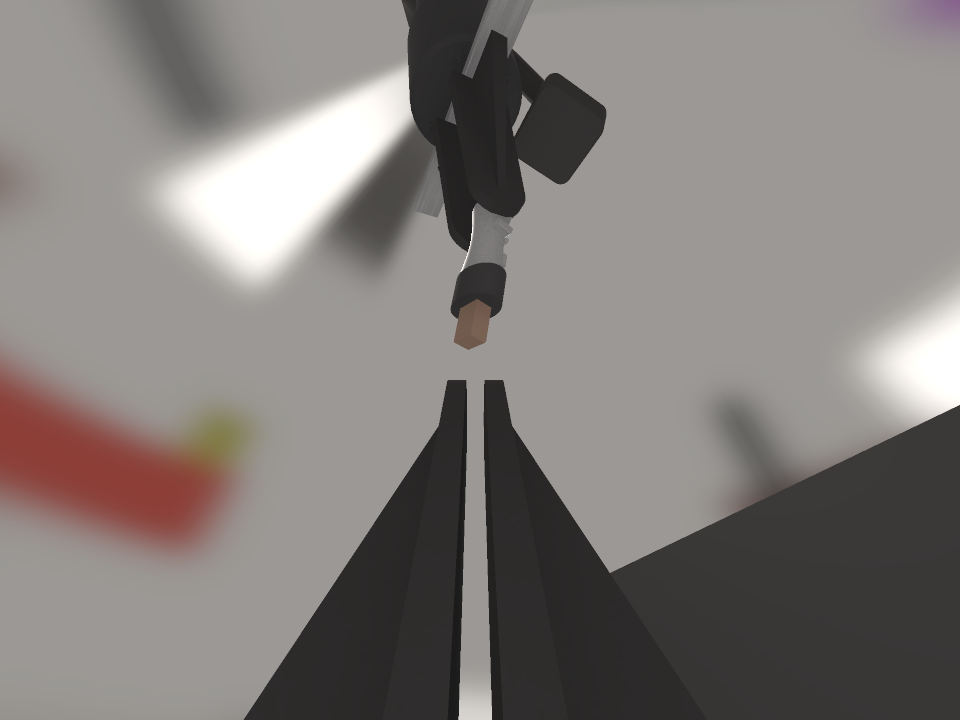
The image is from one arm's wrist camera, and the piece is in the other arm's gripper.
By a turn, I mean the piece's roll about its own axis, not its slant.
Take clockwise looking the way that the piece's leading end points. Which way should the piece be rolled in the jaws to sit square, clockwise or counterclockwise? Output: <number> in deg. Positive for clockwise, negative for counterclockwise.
17
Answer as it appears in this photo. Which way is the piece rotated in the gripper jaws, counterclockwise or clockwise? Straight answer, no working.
Clockwise
